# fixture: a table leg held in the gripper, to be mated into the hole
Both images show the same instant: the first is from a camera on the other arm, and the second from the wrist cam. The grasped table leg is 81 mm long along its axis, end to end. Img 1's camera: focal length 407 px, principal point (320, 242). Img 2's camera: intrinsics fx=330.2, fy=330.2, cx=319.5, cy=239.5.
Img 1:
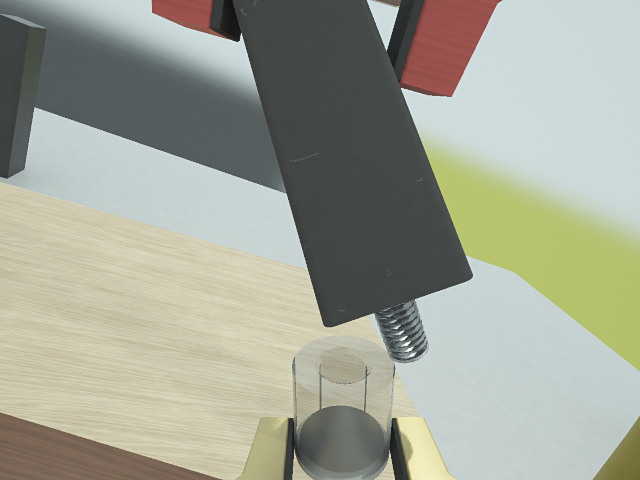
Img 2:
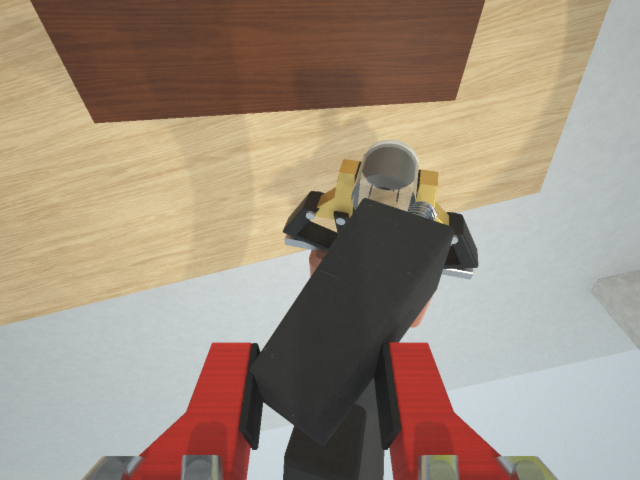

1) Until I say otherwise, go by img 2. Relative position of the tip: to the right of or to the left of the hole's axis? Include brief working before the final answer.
Tip at (423, 212), hole at (382, 201)
Gap along the axis ≈ 3.3 mm
Pushed straight in, it lands at (424, 206)
Its miss has a component of 41.9 px to the right
Scale that way ≈ 2.73 px/mm
Offset = 41.9 / 2.73 = 15.3 mm
So: right

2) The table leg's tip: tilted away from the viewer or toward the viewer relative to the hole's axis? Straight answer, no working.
away

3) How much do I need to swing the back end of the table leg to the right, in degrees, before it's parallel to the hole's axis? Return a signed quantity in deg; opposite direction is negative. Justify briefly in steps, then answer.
Tip at (423, 212)
50 mm back along its center line: (355, 310)
If it were straight, that would be at (415, 334)
The difference has a component of 62.5 px to the left
At about 3.81 px/mm, that's 62.5 / 3.81 = 16.4 mm
Its back end leans asin(16.4 / 50) = 19° that way, so its tip points to the right
So: 19
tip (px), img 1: (408, 350)
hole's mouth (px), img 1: (343, 364)
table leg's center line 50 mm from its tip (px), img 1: (341, 144)
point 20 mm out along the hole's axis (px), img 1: (344, 287)
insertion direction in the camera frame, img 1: [0.00, 0.94, 0.34]
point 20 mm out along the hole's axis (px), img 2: (375, 237)
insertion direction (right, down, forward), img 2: [0.25, -0.70, 0.67]
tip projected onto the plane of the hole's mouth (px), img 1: (407, 362)
